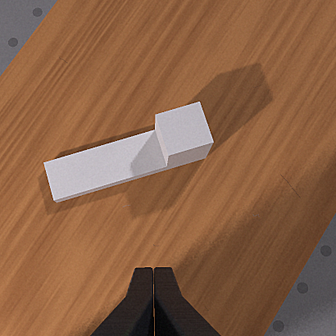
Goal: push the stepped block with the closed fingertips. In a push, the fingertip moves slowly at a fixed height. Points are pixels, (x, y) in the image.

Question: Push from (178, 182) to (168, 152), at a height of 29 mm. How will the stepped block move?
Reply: It slides, and turns counterclockwise by about 10° (seen from above).
